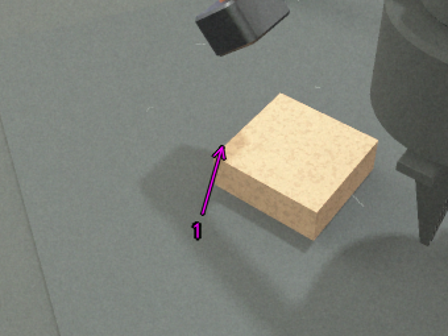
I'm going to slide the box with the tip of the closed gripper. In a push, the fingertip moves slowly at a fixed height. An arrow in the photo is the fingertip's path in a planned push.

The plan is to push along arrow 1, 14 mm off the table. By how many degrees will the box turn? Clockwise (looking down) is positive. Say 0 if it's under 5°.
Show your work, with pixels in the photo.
The push goes from (202, 213) to (222, 147).
In the photo, it goes mostly up.
The center of mass is at (296, 162).
The push's line passes left of the center of mass.
Pushing up, left of the center of mass, turns it clockwise.
Answer: 22
